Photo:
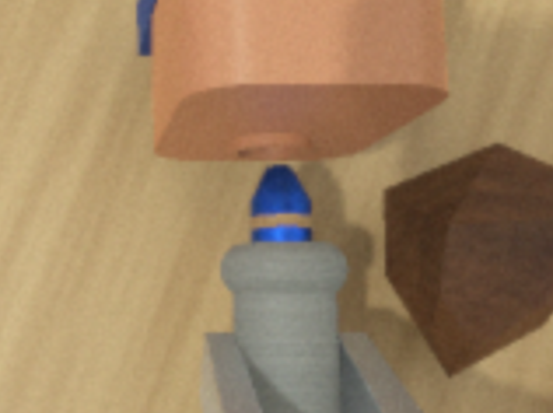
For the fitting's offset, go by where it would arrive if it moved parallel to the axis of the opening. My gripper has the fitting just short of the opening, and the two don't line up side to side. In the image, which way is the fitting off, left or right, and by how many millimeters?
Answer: Right, 1.9 mm

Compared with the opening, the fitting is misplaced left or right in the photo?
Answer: Right
